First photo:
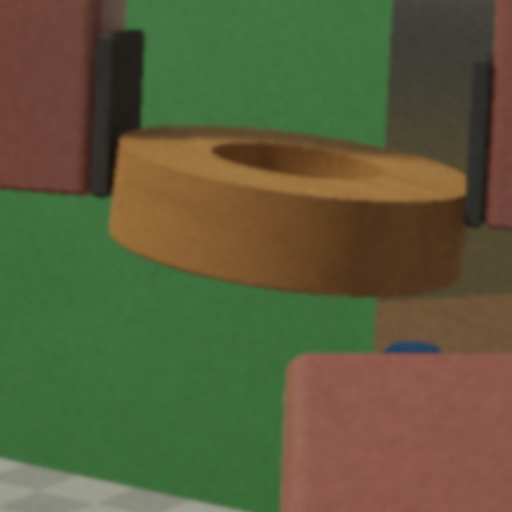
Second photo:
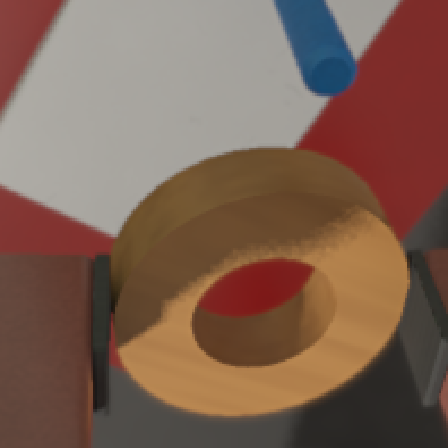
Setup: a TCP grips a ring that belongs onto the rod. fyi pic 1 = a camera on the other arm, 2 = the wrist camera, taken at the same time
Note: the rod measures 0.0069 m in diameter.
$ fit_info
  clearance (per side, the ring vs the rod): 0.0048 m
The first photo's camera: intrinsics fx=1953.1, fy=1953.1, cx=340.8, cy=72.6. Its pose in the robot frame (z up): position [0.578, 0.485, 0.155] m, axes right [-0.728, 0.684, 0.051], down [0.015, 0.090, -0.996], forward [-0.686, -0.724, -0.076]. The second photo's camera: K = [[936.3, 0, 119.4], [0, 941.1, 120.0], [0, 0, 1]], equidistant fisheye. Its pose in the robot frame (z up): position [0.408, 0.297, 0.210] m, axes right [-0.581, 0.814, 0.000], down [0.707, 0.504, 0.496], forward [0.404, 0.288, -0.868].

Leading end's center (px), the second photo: [249, 265]
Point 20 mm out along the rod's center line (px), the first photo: [424, 154]
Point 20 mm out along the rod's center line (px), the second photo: [369, 166]
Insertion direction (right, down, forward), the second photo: [0.00, -0.50, 0.87]
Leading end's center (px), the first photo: [285, 250]
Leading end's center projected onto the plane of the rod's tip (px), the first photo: [279, 376]
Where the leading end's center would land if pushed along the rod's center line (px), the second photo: [238, 206]
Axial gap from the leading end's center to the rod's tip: 12 mm
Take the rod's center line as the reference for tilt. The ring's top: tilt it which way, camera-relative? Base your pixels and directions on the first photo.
Away from the camera.
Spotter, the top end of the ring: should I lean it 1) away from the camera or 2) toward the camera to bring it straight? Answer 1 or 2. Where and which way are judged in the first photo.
1
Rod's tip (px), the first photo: [414, 346]
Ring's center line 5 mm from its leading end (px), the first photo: [292, 198]
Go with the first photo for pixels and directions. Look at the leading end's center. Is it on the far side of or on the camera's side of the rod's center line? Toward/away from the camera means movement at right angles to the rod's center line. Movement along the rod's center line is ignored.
Camera's side
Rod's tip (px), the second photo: [331, 75]
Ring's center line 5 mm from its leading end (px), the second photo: [258, 293]
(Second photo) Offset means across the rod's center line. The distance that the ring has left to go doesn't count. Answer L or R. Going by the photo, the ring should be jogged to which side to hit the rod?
R
